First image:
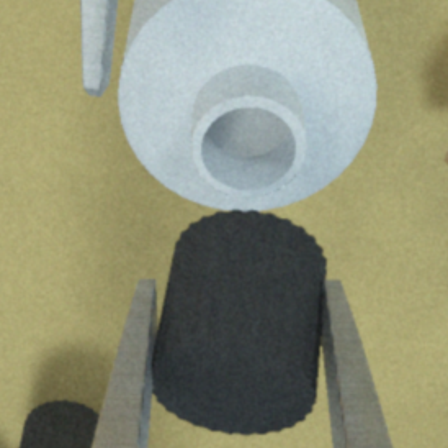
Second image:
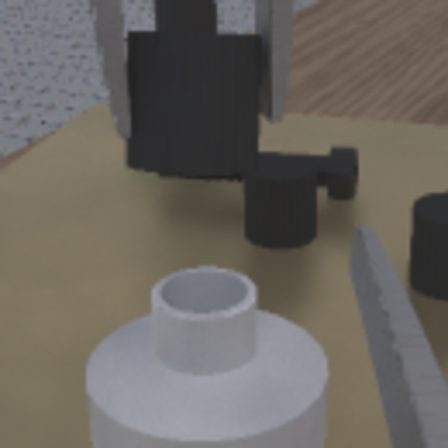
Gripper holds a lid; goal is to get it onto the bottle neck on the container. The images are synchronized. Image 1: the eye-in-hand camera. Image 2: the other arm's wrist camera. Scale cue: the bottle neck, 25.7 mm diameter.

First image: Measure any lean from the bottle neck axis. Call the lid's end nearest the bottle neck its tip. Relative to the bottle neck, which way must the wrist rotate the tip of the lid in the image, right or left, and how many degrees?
Left, 8 degrees

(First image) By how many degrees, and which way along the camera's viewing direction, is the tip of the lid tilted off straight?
13° toward the camera

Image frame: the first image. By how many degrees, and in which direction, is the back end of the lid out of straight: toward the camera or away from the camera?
13°, away from the camera

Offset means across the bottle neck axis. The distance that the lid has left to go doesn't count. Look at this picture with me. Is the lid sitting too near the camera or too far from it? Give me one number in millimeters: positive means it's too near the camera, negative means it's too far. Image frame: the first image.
-9.6 mm

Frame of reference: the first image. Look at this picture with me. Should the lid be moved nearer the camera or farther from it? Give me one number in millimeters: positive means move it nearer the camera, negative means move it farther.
+9.6 mm

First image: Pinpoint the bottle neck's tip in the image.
(248,150)

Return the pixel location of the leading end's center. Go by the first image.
(249,262)

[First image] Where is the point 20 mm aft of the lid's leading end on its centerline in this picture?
(238,341)

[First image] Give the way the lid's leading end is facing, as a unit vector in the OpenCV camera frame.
[0.14, -0.78, 0.60]

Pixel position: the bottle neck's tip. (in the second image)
(204,291)

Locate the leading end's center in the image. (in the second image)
(191,166)

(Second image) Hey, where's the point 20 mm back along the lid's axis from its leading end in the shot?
(193,82)

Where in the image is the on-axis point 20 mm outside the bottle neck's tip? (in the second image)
(201,215)

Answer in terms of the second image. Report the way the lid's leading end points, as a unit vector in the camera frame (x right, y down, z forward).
[-0.02, 0.98, 0.20]

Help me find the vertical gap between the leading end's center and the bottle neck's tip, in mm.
28.3

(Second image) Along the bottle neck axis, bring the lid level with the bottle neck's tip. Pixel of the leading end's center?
(196,273)

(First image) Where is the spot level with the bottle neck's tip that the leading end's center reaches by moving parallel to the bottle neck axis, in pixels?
(247,187)
